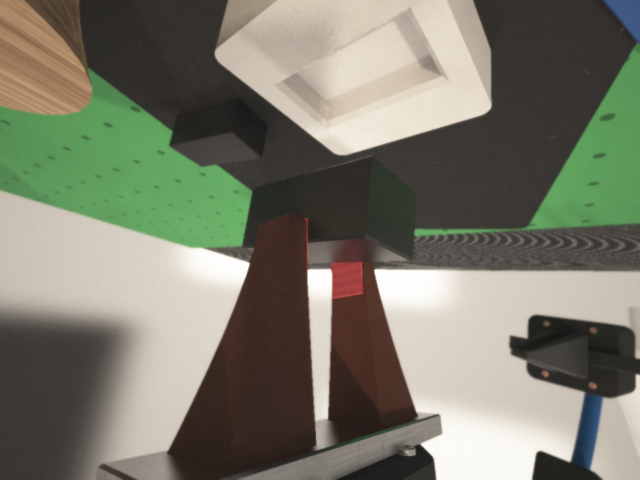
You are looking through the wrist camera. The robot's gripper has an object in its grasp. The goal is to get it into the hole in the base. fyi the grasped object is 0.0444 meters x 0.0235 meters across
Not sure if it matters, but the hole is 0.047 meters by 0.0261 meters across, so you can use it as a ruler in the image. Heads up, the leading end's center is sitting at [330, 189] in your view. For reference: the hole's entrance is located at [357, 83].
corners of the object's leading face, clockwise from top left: [256, 187], [372, 155], [413, 190], [303, 210]
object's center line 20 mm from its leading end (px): [321, 253]
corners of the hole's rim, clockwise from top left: [280, 85], [405, 17], [442, 81], [326, 125]
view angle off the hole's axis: 49°
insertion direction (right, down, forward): [0.13, -0.96, 0.26]

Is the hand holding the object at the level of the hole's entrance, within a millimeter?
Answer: no
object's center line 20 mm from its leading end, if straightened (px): [321, 253]
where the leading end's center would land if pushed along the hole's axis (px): [344, 80]

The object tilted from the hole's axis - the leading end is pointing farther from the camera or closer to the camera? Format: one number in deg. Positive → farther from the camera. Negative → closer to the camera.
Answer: -1

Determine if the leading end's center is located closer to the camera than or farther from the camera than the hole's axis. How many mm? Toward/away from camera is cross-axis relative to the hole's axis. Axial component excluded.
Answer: closer, 0.9 mm

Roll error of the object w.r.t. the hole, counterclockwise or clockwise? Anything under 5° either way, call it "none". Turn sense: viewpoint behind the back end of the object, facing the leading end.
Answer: none
